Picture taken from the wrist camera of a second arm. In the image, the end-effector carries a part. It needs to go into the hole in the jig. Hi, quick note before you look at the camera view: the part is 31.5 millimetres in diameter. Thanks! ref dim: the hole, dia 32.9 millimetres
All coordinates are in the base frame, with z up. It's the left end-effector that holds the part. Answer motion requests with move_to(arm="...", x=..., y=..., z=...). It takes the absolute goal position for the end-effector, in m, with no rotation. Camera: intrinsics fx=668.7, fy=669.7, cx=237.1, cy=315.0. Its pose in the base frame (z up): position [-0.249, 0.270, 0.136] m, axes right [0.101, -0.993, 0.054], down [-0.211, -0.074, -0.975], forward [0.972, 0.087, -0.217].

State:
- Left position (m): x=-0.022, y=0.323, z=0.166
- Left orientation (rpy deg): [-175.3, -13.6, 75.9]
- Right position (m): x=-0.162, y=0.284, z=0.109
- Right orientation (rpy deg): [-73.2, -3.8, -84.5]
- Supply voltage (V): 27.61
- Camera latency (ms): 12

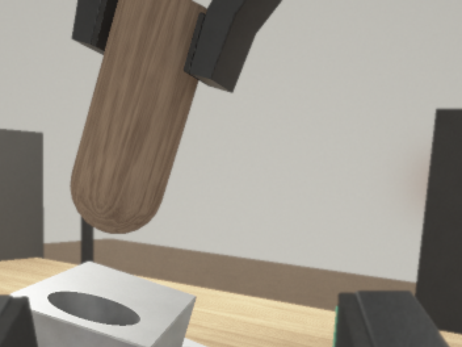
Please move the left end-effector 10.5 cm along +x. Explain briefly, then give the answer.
Now at x=-0.022, y=0.323, z=0.166
Move by x=0.105, y=0.000, z=0.000
x: -0.022 + 0.105 = 0.083
y: 0.323 + 0.000 = 0.323
z: 0.166 + 0.000 = 0.166
So: move_to(arm="left", x=0.083, y=0.323, z=0.166)
